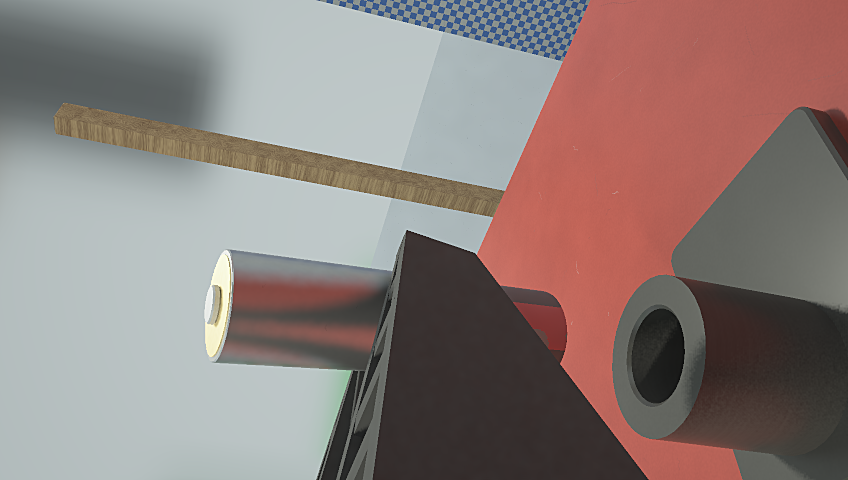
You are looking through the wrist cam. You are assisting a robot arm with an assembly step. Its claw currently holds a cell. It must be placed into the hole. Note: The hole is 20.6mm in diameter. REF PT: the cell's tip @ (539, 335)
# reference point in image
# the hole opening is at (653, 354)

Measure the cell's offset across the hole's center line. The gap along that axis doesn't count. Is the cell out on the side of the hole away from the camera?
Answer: No

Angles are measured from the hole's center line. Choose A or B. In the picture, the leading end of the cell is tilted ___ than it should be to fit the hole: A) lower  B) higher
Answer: B

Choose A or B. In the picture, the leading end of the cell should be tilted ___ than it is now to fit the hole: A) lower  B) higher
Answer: A

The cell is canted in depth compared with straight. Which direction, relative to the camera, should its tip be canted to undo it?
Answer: Toward the camera

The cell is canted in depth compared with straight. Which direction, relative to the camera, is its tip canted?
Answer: Away from the camera
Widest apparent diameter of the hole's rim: 95 px
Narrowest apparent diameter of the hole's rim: 53 px
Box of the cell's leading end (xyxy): [513, 291, 568, 380]
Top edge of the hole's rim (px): (658, 308)
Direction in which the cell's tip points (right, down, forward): [0.88, 0.14, 0.46]

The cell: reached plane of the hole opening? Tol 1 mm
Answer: No
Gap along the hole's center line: 28 mm
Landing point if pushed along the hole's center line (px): (660, 354)
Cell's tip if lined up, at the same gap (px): (534, 336)
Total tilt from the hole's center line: 15.3°
